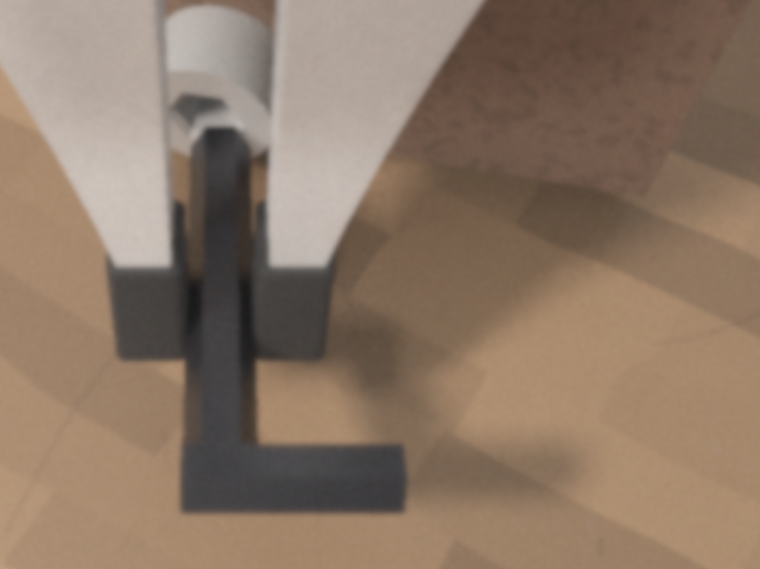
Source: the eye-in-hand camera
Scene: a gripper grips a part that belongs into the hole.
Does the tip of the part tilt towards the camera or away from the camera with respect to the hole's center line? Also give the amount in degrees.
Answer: away, 17°
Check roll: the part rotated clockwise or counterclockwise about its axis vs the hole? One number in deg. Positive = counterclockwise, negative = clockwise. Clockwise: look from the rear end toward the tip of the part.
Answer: -2
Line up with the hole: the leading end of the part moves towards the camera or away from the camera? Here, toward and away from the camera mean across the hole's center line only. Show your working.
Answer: Tip at [220, 145], hole at [204, 119]
Gap along the axis ≈ 1.4 mm
Pushed straight in, it lands at [222, 137]
Its miss has a component of 12.4 px away from the camera
Scale that way ≈ 4.17 px/mm
Offset = 12.4 / 4.17 = 3.0 mm
Answer: towards
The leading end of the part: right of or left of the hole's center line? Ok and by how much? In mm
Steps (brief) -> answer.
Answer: Tip at [220, 145], hole at [204, 119]
Gap along the axis ≈ 1.4 mm
Pushed straight in, it lands at [222, 137]
Its miss has a component of 22.5 px right
Scale that way ≈ 6.98 px/mm
Offset = 22.5 / 6.98 = 3.2 mm
Answer: right, 3.2 mm
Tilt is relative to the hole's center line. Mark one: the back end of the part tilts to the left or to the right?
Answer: right
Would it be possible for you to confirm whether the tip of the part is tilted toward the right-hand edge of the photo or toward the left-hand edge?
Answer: It is tilted toward the left-hand edge.
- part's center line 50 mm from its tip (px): [220, 425]
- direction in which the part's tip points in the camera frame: [0.00, -0.79, 0.61]
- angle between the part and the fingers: 90°
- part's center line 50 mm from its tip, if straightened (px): [127, 463]
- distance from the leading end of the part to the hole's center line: 4.4 mm
